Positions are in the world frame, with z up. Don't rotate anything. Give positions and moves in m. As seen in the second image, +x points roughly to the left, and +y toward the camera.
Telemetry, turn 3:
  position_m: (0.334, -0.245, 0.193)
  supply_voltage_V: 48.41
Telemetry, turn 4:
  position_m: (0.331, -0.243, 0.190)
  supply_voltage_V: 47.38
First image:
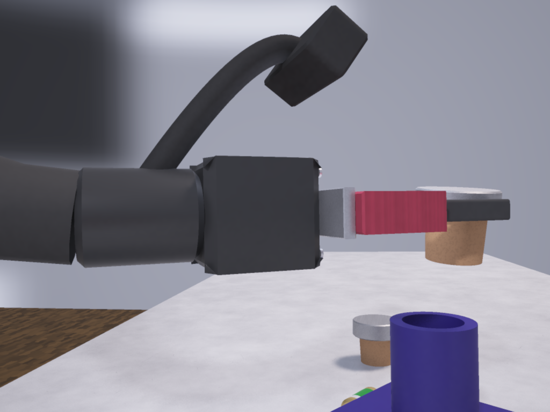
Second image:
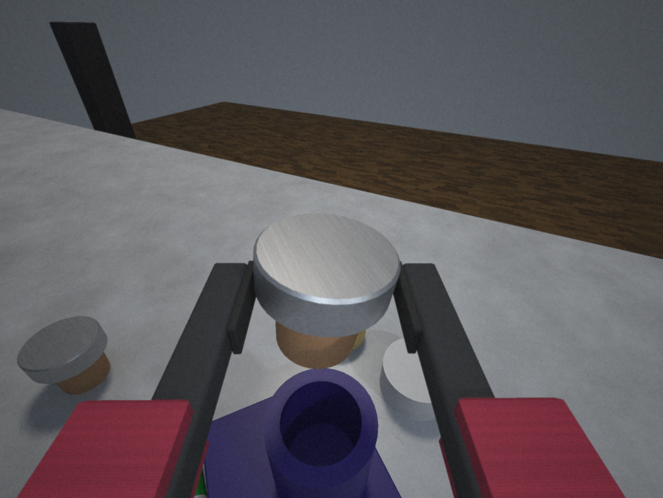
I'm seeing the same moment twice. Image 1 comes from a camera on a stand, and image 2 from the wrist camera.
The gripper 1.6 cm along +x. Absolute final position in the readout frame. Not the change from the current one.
(0.347, -0.243, 0.190)

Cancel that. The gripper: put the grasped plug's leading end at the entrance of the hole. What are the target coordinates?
(0.329, -0.226, 0.156)

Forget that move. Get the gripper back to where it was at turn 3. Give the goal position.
(0.334, -0.245, 0.193)

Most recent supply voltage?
47.38 V
